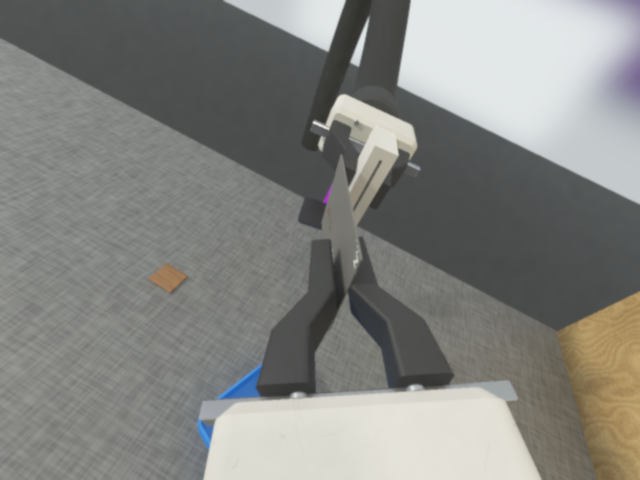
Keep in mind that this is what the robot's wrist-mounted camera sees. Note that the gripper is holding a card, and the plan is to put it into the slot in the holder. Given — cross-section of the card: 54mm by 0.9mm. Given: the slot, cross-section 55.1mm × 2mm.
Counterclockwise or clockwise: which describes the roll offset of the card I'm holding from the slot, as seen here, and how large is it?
Counterclockwise, 8°.
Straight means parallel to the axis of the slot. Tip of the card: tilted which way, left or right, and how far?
11° to the left
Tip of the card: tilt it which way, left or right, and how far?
11° to the right
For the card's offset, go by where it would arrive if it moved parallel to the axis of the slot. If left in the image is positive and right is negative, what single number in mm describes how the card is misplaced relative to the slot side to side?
+20.3 mm
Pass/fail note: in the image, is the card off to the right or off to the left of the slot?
Off to the left
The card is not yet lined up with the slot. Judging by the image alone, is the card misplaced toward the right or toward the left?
Toward the left
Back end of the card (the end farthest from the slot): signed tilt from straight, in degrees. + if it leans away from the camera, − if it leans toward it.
2°
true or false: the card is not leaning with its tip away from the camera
true
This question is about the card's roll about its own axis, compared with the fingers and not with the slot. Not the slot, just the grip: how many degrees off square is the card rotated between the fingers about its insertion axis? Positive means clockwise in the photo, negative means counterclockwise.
16°
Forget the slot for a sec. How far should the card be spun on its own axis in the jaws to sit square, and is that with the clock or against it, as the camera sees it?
16 degrees against the clock
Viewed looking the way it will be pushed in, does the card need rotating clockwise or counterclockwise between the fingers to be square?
counterclockwise
